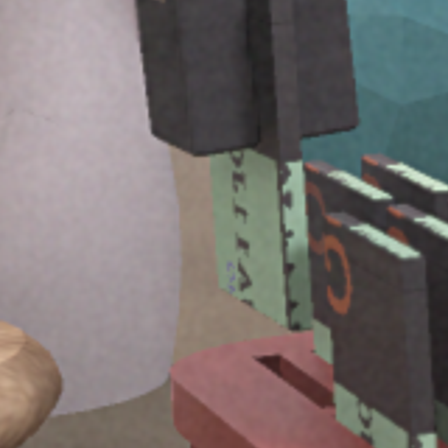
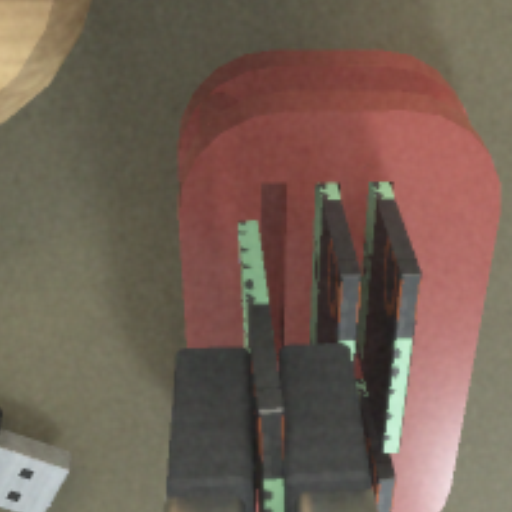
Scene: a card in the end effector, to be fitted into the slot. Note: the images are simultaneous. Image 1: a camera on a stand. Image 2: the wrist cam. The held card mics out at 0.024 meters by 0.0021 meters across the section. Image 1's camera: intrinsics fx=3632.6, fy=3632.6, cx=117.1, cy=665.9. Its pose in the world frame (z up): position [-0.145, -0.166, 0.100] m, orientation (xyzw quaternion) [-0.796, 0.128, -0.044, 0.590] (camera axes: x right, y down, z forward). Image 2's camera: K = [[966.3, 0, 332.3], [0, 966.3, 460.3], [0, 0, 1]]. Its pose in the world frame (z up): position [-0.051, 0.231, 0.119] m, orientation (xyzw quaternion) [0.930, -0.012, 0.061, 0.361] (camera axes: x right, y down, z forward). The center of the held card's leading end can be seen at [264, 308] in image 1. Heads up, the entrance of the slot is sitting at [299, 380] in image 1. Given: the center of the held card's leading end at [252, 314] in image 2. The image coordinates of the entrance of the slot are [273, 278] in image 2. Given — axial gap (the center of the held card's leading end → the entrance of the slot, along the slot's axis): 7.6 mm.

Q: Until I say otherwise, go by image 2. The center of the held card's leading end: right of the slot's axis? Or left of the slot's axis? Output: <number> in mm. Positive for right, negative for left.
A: -3
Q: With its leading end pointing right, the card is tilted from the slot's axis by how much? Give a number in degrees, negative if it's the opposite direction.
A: 0
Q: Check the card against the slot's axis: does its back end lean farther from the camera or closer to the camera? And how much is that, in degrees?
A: 0°
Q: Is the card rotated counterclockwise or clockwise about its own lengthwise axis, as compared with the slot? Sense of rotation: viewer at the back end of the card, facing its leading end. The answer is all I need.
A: counterclockwise
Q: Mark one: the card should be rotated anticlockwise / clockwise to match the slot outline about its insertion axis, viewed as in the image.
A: clockwise
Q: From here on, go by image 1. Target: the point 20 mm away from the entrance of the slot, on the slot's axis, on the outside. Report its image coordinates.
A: [285, 178]
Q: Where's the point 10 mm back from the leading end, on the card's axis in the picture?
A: [257, 207]
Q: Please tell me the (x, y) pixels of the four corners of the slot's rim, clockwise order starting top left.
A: [252, 357], [279, 354], [350, 404], [321, 408]
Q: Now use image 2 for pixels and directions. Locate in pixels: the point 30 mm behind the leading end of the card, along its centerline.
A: [273, 497]
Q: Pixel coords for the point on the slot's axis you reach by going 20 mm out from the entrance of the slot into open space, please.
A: [288, 379]
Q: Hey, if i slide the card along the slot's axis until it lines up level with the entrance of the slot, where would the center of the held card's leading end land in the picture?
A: [248, 279]
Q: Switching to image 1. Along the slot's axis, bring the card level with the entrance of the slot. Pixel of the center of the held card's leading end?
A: [269, 384]
